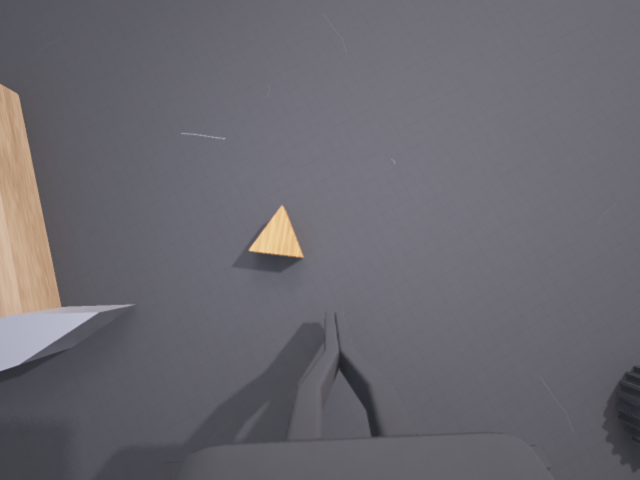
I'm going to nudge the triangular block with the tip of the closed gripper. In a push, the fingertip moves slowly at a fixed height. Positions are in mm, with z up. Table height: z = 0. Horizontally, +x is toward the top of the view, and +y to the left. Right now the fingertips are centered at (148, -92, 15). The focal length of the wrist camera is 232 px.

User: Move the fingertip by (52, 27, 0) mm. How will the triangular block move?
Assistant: It slides, and turns counterclockwise by about 45° (seen from above).

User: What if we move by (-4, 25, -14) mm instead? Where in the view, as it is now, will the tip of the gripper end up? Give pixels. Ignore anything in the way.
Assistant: (295, 322)
